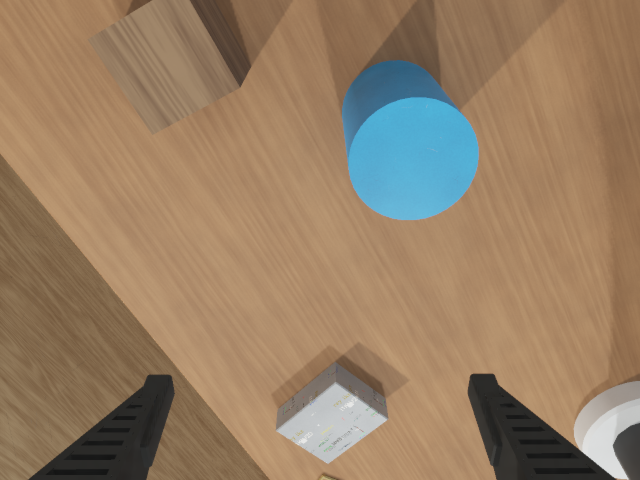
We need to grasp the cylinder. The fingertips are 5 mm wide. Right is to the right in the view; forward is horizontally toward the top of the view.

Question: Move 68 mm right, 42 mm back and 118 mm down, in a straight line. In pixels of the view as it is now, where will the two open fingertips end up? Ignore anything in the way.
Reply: [372, 282] and [537, 282]

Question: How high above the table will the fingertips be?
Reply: 85 mm

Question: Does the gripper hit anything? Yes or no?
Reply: No

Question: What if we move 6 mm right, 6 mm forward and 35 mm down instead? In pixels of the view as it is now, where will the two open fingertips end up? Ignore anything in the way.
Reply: [214, 297] and [464, 296]

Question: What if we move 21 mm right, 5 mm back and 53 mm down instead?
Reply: [263, 294] and [488, 293]

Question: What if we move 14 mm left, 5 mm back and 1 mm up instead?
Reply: [127, 400] and [419, 399]

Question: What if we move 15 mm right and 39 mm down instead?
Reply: [241, 305] and [484, 304]

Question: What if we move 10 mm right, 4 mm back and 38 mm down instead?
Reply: [228, 316] and [469, 315]

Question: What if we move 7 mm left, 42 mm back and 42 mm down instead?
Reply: [194, 391] and [410, 390]
